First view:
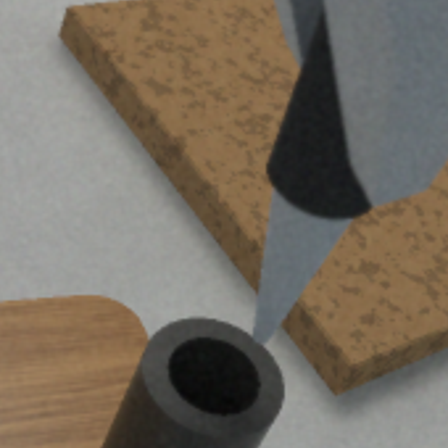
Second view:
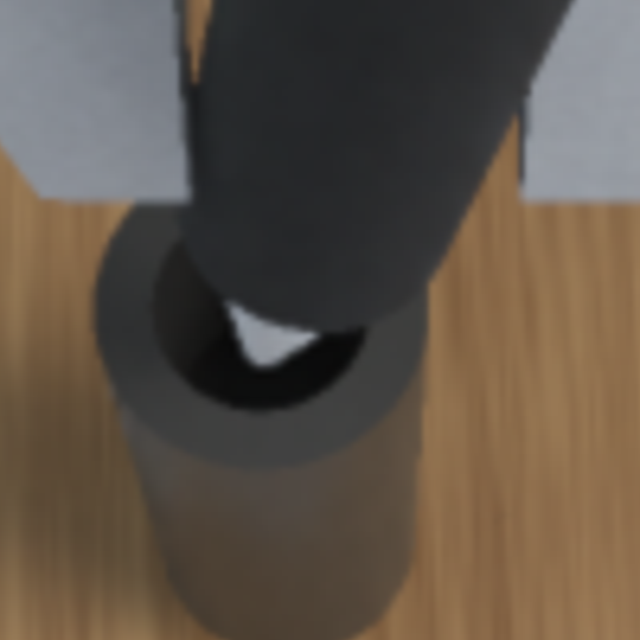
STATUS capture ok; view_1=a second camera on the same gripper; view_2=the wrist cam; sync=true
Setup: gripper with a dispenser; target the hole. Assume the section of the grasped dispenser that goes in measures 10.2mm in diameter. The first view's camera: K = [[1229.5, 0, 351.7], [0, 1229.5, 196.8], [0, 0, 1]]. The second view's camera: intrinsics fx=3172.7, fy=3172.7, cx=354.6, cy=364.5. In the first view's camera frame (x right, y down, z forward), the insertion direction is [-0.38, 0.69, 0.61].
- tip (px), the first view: (260, 338)
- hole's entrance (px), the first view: (214, 375)
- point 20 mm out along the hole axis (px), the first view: (269, 267)
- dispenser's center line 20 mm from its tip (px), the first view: (310, 209)
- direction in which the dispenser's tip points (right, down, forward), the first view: [-0.32, 0.78, 0.54]
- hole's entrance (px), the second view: (261, 305)
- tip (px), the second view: (264, 345)
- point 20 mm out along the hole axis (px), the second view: (247, 186)
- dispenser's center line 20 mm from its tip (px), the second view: (306, 223)
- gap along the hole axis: 0.64 cm
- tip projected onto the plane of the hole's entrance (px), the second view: (267, 378)
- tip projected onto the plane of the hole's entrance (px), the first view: (243, 370)
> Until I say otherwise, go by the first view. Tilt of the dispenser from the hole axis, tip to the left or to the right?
right
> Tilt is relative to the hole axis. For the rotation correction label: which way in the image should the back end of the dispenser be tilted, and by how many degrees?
Right, 5.1°
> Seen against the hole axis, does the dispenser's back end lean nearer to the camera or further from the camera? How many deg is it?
further, 5.4 deg
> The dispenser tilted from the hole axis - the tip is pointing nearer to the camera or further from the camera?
nearer
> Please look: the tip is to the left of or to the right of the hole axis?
right
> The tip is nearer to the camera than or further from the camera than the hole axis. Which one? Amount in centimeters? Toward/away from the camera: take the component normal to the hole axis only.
further, 0.29 cm
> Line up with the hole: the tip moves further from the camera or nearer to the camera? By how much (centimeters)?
nearer, 0.29 cm
